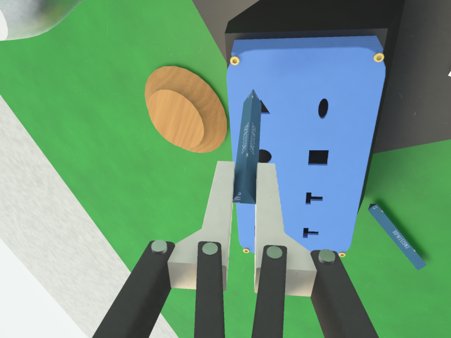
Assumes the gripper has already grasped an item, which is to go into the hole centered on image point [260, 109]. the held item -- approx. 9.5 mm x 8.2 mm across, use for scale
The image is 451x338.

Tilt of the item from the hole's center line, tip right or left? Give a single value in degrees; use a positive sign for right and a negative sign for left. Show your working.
Tip at (252, 98)
50 mm back along its center line: (247, 152)
If it were straight, that would be at (246, 156)
The difference has a component of 1.1 px right
At about 2.36 px/mm, that's 1.1 / 2.36 = 0.5 mm
Its tail end leans asin(0.5 / 50) = 1° that way, so its tip points left
Answer: -1
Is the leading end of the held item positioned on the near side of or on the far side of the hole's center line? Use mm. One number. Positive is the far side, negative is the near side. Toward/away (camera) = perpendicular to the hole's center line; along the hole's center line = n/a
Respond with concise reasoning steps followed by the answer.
Tip at (252, 98), hole at (260, 109)
Gap along the axis ≈ 19.2 mm
Pushed straight in, it lands at (254, 81)
Its miss has a component of 27.2 px to the near side
Scale that way ≈ 1.54 px/mm
Offset = 27.2 / 1.54 = 17.7 mm
Answer: -17.7
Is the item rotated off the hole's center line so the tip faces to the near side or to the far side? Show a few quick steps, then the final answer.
Tip at (252, 98)
50 mm back along its center line: (247, 152)
If it were straight, that would be at (246, 156)
The difference has a component of 3.9 px to the near side
At about 1.86 px/mm, that's 3.9 / 1.86 = 2.1 mm
Its tail end leans asin(2.1 / 50) = 2° that way, so its tip points to the far side
Answer: far side
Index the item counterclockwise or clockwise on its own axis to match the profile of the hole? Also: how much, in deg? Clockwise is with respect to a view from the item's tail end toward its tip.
4° counterclockwise
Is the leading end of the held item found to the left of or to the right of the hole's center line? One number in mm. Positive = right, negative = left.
-5.0
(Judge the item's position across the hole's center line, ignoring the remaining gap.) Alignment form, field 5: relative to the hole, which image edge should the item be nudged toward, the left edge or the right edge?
Right edge
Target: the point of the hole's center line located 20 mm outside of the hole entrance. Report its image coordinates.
(259, 128)
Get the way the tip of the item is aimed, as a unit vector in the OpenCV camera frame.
[0.10, -0.60, 0.80]
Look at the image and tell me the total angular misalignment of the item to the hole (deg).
2
